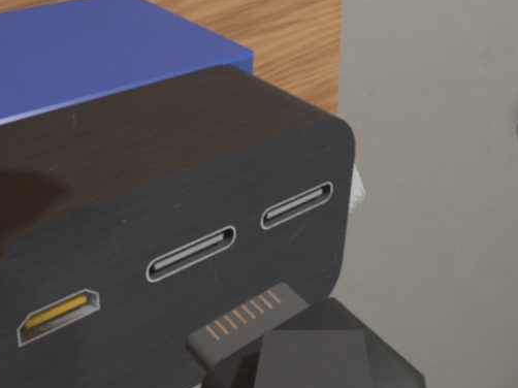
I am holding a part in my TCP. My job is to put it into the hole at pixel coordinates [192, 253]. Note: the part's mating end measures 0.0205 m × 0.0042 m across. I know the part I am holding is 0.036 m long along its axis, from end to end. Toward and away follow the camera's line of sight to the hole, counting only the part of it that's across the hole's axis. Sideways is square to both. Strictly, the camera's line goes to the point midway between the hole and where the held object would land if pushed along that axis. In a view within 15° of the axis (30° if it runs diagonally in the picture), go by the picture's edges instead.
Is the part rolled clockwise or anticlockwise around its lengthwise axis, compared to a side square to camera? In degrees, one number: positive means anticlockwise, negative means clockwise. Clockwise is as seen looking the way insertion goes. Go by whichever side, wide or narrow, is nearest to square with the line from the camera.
-26
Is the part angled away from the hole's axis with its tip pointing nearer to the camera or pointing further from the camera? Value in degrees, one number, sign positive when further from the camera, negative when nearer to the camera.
1
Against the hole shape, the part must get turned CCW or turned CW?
CW
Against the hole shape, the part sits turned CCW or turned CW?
CCW
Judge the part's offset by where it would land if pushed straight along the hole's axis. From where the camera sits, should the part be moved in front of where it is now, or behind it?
behind
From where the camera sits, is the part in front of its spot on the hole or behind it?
in front
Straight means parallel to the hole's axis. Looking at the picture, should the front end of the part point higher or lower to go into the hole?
lower
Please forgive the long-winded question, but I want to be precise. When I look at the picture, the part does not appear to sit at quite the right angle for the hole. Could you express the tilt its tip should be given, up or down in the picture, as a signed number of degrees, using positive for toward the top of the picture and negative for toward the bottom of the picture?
-6°
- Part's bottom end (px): (236, 315)
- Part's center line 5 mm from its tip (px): (254, 333)
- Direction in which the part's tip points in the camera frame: [-0.63, -0.46, 0.62]
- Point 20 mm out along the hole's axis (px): (260, 304)
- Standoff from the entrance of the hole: 24 mm
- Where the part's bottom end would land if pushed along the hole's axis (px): (153, 249)
